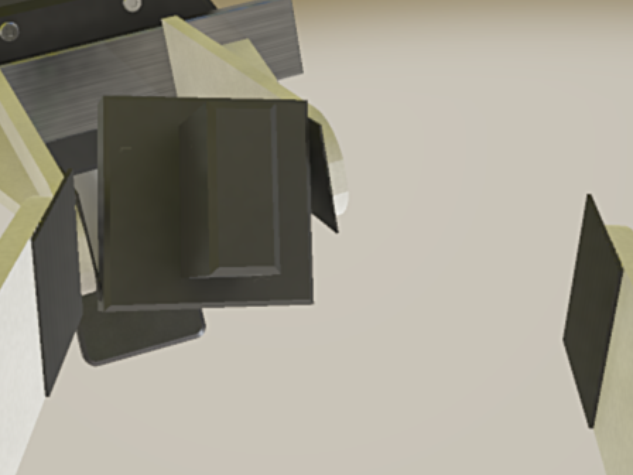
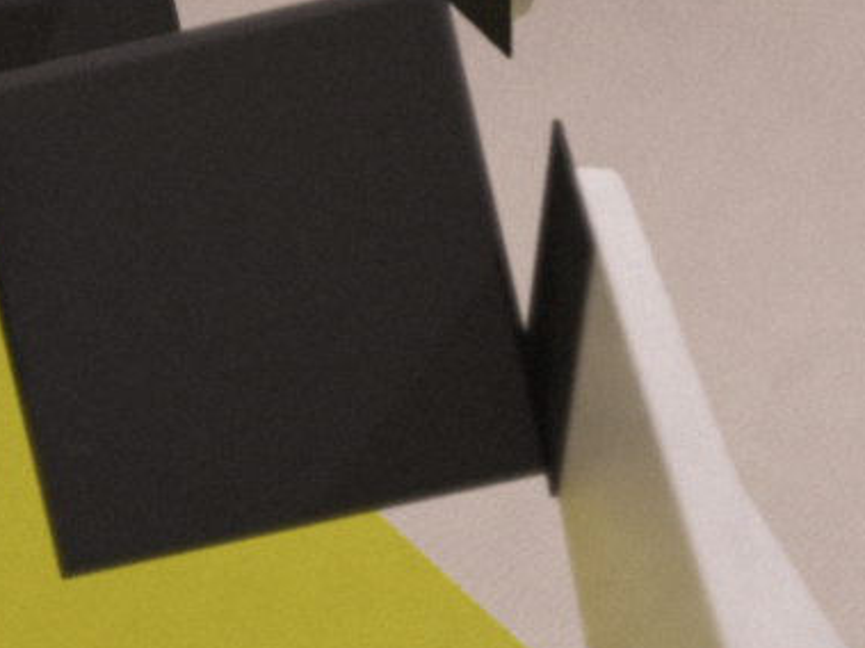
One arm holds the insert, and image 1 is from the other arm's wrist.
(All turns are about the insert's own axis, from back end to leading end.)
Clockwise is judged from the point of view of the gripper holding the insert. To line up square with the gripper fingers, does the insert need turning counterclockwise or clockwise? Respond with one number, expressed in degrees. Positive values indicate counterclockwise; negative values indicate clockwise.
-16
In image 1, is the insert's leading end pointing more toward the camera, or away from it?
toward
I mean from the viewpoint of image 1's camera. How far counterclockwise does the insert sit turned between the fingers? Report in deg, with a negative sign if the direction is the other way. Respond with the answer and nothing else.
-16
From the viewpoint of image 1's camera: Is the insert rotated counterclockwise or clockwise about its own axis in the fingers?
clockwise
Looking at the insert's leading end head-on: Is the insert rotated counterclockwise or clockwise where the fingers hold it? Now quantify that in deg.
16 degrees clockwise
